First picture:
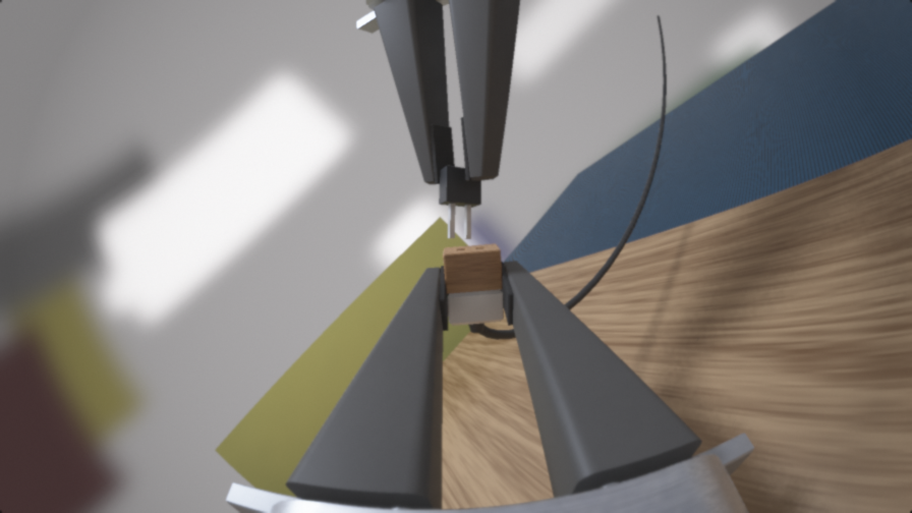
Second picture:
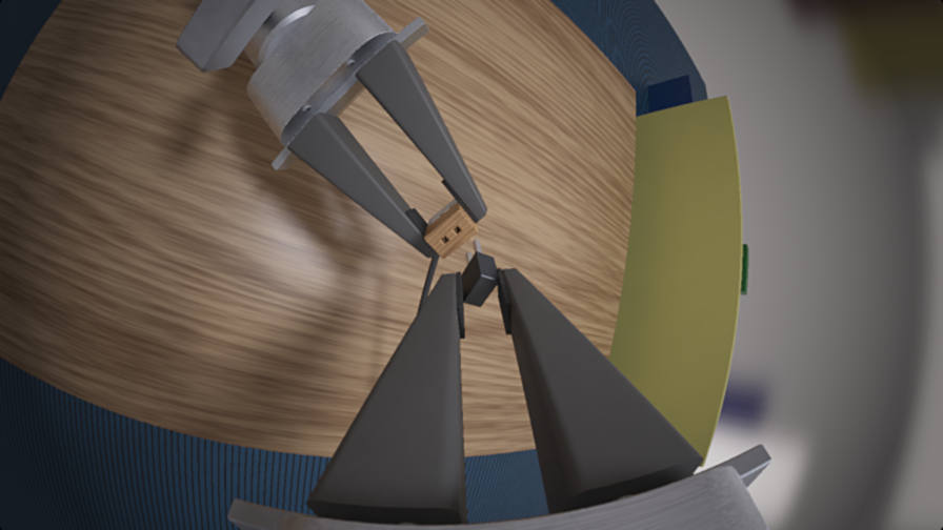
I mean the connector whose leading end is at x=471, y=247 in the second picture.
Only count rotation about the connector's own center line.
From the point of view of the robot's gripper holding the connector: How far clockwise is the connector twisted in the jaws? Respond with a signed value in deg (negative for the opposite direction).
30.7
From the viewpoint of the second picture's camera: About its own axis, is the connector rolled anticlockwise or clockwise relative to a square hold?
clockwise
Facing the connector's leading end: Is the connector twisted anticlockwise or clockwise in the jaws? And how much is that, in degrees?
anticlockwise, 30.7°
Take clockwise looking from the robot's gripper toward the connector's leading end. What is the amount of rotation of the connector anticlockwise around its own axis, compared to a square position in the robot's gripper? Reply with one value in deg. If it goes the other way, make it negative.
-30.7
